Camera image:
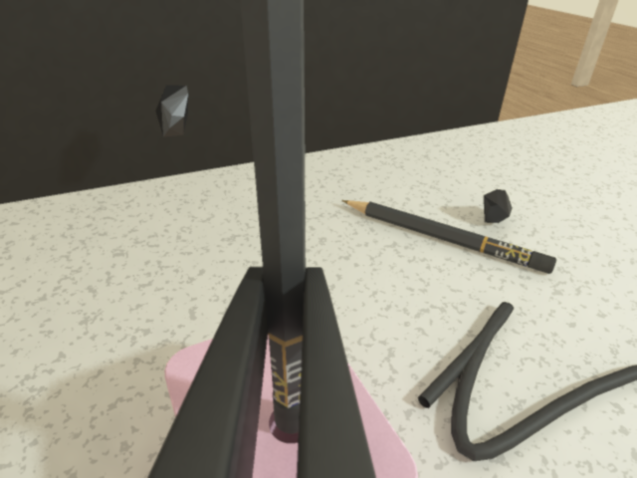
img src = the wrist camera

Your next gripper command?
It's lined up and straight, so guide it straight in.
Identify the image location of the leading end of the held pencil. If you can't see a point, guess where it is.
(291,419)
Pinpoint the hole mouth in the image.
(291,421)
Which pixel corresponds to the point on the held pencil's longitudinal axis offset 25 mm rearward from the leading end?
(289,366)
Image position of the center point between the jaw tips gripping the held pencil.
(286,292)
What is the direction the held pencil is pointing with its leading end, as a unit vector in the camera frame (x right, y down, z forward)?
[-0.01, 0.81, 0.59]
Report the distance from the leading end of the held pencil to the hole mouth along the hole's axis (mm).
1.3
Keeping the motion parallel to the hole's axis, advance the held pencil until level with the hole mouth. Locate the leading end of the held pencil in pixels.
(291,421)
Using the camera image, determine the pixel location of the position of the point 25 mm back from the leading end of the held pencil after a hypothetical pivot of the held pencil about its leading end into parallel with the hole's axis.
(289,366)
